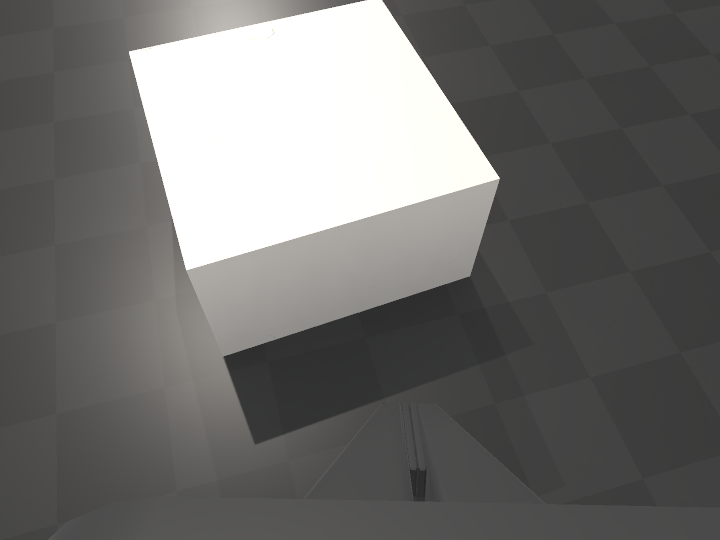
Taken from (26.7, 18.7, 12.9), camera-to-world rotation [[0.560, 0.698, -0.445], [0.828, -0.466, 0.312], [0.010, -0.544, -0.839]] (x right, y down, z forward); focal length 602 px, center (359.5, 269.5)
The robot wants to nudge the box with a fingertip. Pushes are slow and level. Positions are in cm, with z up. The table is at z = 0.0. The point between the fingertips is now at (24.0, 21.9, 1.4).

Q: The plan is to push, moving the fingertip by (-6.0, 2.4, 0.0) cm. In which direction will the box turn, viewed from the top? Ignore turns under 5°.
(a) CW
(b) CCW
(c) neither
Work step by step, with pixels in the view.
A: The push goes from (408, 414) to (342, 174).
In the view, it goes mostly up.
The center of mass is at (305, 167). Projected to the push's height, it's at (306, 180).
The push's line passes right of the center of mass.
Pushing up, right of the center of mass, turns it counterclockwise.
Answer: b
